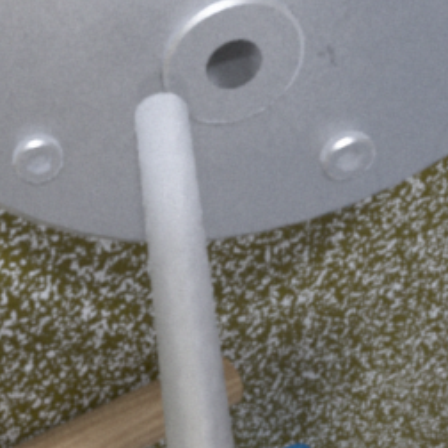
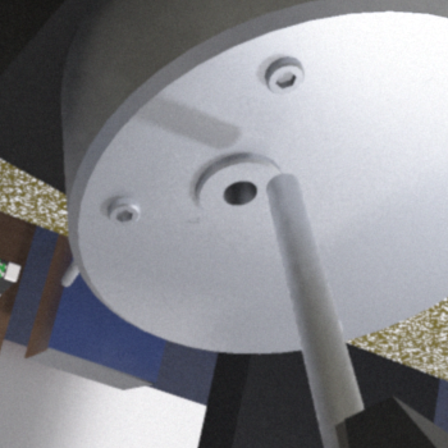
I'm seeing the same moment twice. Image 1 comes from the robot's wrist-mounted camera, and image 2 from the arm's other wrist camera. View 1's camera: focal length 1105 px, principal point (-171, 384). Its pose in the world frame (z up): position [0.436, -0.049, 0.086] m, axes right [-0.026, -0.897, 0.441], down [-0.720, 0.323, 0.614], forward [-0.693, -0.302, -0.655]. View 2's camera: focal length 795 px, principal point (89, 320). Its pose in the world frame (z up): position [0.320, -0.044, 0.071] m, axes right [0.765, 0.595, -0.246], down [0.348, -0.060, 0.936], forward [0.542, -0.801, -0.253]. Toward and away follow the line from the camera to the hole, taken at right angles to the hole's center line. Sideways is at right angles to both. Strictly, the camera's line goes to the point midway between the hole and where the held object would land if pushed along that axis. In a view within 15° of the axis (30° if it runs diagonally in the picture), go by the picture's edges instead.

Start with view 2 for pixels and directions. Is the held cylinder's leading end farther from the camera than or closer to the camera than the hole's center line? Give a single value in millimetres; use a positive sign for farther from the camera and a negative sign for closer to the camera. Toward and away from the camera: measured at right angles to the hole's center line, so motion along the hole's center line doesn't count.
-4.7
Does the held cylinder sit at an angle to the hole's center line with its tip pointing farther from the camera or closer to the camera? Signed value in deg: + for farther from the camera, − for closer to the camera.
+11
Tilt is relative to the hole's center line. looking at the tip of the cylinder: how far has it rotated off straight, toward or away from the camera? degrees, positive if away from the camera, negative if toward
+11°
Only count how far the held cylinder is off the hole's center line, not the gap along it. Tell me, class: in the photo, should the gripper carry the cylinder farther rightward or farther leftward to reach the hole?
It should carry it farther leftward.
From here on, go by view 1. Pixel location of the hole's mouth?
(233, 64)
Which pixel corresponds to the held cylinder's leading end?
(161, 113)
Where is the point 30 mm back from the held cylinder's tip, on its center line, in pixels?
(195, 406)
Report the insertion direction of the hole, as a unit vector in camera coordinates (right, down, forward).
[0.02, -0.69, 0.72]
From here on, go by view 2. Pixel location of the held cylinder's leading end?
(283, 187)
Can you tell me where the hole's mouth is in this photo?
(240, 193)
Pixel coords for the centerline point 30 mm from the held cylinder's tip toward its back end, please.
(326, 359)
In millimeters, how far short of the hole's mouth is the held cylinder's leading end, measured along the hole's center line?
5.6 mm
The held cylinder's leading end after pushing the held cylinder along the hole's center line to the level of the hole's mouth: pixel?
(274, 157)
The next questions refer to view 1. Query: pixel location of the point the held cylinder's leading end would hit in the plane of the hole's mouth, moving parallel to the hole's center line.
(148, 80)
